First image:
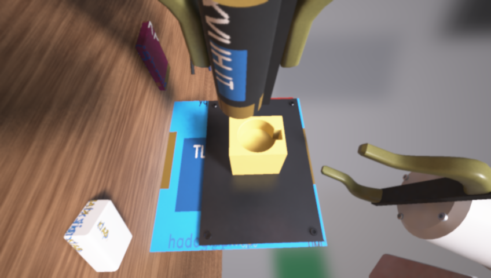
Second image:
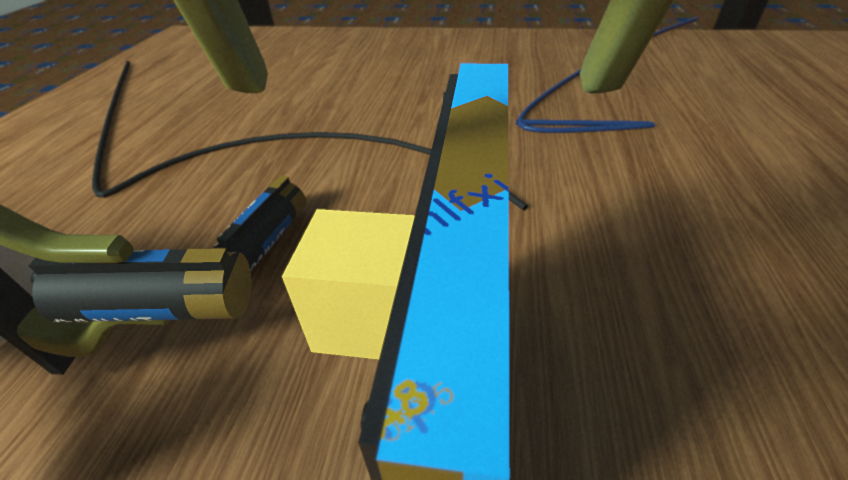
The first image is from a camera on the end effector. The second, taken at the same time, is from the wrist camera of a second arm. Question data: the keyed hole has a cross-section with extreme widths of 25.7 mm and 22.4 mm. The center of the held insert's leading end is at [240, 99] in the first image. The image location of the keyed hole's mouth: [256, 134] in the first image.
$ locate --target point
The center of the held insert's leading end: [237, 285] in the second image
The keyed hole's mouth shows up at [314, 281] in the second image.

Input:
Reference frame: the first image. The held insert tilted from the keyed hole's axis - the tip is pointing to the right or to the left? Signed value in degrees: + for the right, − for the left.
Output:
-1.7
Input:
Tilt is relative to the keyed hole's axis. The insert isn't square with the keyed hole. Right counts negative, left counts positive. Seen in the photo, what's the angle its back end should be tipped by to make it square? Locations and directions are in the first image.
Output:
1.7°
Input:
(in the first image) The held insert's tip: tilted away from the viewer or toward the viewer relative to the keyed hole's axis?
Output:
Away
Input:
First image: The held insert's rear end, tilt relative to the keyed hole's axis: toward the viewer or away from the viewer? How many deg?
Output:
Toward, 8.8 degrees
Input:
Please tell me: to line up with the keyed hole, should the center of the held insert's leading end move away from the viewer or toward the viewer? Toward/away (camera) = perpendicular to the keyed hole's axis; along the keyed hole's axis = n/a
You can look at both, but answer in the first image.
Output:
Toward
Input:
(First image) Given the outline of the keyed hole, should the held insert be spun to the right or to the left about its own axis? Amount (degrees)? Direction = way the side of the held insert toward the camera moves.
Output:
Right, 1.7 degrees
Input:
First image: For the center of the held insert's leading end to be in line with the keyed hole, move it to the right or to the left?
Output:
Right
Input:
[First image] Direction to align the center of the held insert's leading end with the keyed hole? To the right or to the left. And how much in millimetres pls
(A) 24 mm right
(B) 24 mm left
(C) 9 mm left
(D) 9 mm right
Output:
D
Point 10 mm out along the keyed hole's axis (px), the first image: [257, 125]
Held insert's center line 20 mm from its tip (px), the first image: [239, 72]
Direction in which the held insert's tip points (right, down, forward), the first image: [-0.02, 0.33, 0.94]
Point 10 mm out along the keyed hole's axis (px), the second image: [280, 278]
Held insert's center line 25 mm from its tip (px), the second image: [158, 286]
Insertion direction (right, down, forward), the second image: [0.99, 0.07, -0.13]
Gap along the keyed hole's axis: 28 mm
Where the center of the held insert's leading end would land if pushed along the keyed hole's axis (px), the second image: [324, 292]
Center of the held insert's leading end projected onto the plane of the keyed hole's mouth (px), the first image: [241, 129]
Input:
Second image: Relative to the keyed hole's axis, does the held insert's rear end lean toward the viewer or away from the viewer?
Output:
Toward
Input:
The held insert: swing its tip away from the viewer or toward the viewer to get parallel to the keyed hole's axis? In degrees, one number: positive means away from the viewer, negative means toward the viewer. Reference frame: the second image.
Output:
-6.6
